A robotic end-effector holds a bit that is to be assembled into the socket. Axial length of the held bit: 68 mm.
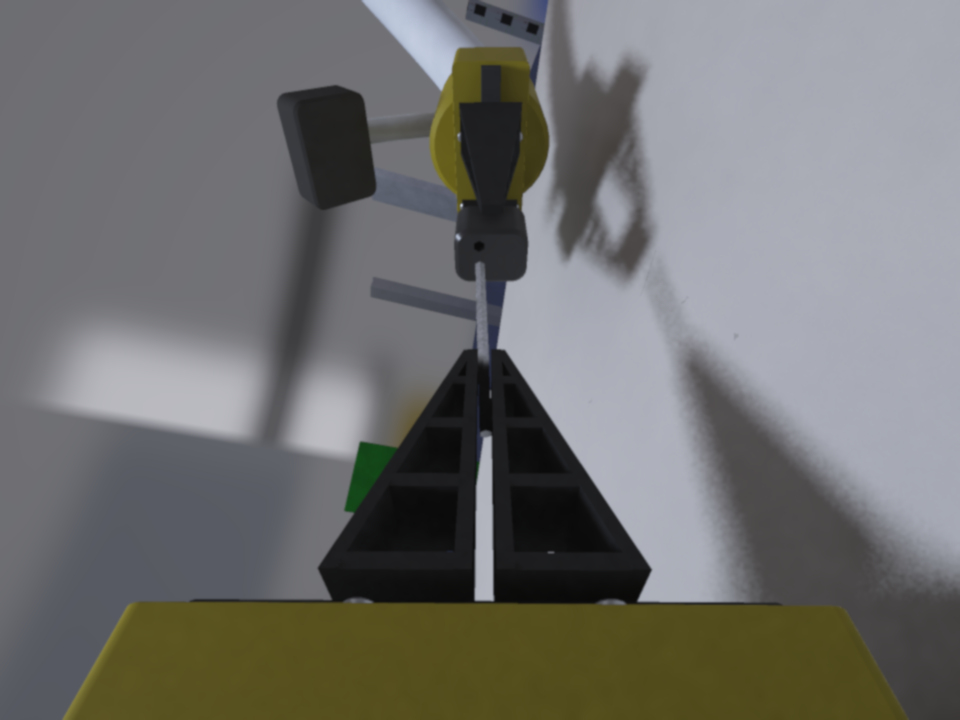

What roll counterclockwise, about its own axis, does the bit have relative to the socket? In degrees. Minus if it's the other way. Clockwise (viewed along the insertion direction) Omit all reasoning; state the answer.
0
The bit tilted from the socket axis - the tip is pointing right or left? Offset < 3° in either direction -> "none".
none
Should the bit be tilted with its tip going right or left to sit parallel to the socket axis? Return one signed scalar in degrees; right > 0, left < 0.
2
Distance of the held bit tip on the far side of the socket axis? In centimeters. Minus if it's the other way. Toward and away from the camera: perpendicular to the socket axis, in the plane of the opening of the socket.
0.06
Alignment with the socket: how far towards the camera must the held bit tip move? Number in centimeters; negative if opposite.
0.06
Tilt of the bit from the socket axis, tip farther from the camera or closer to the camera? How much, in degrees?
4° closer
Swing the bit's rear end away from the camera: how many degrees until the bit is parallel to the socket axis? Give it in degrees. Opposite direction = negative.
-4
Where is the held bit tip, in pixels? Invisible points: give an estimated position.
(480, 265)
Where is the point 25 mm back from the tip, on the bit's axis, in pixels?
(481, 314)
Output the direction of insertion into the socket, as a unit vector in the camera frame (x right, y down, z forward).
[0.01, -0.67, 0.75]
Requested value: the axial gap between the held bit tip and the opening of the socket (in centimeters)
1.20
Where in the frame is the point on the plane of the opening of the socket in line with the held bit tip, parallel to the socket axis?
(480, 248)
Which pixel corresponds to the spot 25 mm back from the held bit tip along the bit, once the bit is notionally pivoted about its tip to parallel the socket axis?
(479, 309)
